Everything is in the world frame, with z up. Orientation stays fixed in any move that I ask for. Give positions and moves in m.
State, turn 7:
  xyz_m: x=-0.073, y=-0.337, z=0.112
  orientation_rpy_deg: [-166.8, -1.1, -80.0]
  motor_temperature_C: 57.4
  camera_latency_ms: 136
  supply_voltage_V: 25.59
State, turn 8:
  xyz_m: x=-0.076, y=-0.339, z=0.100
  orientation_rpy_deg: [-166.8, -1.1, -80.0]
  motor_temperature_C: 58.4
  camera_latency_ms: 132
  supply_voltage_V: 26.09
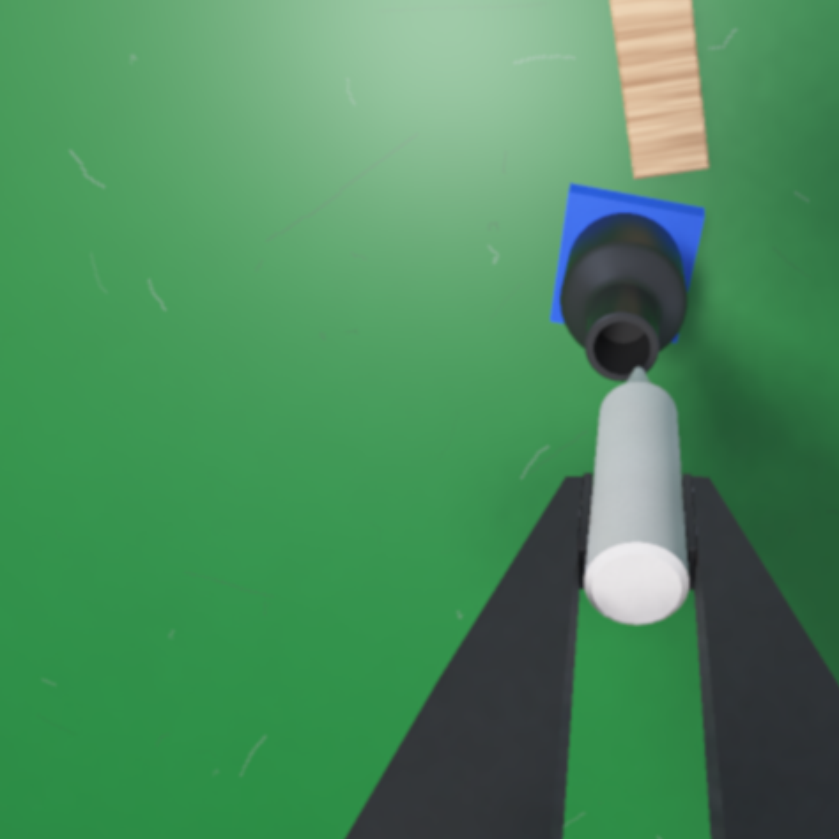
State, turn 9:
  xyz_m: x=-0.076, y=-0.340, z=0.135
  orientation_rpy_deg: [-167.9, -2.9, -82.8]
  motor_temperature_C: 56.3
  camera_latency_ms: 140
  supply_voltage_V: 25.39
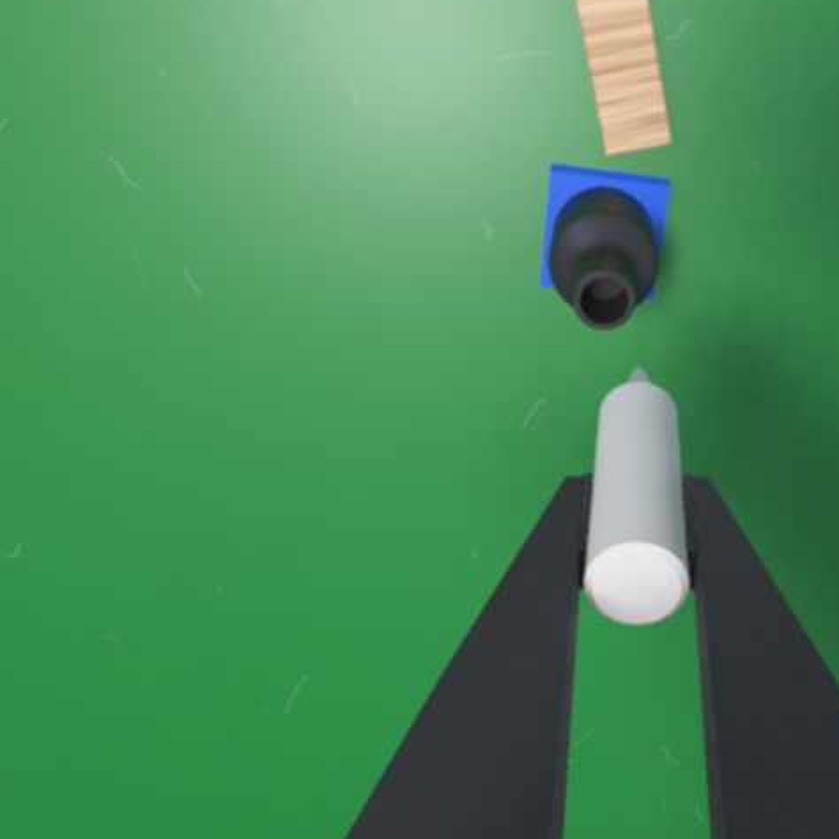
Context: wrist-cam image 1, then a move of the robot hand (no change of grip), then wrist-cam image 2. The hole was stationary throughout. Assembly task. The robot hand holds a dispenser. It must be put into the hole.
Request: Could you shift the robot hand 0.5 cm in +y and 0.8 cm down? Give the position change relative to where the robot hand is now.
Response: x=0.000, y=0.005, z=-0.008
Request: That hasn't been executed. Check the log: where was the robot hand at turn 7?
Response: x=-0.073, y=-0.337, z=0.112
